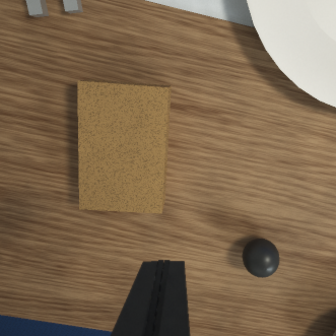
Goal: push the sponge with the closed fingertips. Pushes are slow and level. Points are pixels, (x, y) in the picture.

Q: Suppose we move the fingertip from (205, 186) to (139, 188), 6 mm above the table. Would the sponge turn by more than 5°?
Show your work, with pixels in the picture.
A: In the picture, it goes mostly left.
The center of mass is at (126, 146).
The push's line passes below the center of mass.
Pushing left, below the center of mass, turns it clockwise.
Answer: Yes
